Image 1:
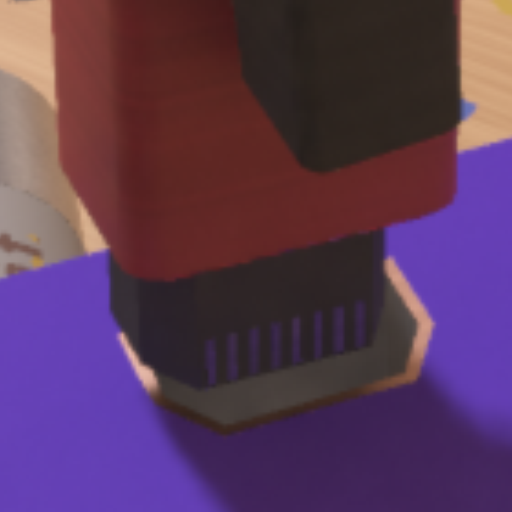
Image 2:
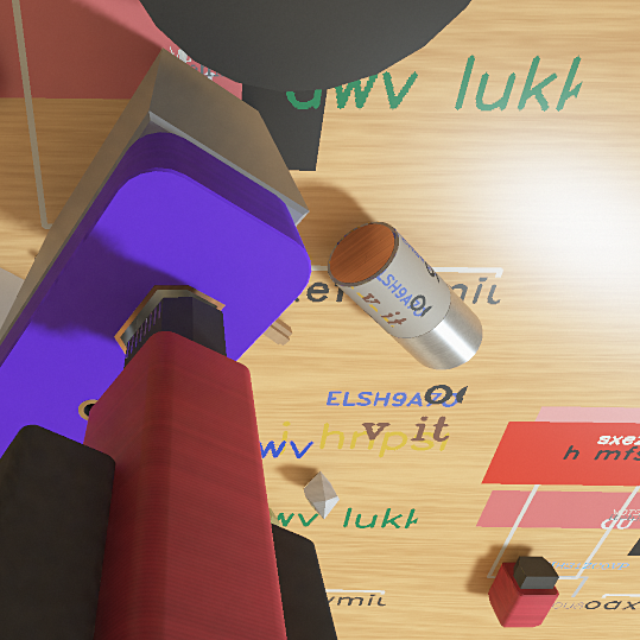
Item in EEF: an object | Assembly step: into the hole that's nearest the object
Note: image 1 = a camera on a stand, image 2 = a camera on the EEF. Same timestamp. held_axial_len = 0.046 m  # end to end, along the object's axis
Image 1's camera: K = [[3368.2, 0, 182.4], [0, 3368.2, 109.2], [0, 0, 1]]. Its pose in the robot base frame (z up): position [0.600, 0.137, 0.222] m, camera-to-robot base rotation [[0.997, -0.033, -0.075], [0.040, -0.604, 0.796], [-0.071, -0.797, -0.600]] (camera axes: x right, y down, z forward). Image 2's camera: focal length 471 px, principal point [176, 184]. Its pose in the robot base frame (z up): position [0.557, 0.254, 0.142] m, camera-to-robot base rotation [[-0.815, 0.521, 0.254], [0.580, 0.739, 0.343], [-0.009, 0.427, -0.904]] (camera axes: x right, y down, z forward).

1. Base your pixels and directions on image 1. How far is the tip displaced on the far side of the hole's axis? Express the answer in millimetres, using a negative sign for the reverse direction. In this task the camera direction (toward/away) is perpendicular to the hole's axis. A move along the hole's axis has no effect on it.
0
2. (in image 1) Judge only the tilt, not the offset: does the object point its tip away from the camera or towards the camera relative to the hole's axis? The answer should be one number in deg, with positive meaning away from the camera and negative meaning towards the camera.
-2
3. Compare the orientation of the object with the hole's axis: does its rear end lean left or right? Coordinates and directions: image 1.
Right
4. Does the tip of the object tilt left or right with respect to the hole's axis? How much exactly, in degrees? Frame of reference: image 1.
3 deg left
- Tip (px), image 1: [258, 328]
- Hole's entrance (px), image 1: [287, 351]
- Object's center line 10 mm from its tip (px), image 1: [256, 198]
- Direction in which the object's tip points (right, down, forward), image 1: [0.02, 0.82, 0.57]
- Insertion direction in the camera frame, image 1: [0.07, 0.80, 0.60]
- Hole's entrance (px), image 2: [163, 327]
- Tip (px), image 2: [169, 330]
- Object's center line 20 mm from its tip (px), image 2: [164, 454]
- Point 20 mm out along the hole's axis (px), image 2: [158, 437]
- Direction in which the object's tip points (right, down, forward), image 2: [0.02, -0.48, 0.88]
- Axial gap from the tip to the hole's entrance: 2 mm
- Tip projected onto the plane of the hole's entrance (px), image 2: [170, 320]
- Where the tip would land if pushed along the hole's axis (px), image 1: [260, 357]
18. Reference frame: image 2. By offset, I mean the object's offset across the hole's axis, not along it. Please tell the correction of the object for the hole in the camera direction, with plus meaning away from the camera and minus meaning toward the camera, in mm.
+1 mm
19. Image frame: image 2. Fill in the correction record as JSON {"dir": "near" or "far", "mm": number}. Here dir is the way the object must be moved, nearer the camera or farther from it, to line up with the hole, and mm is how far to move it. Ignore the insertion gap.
{"dir": "far", "mm": 1}
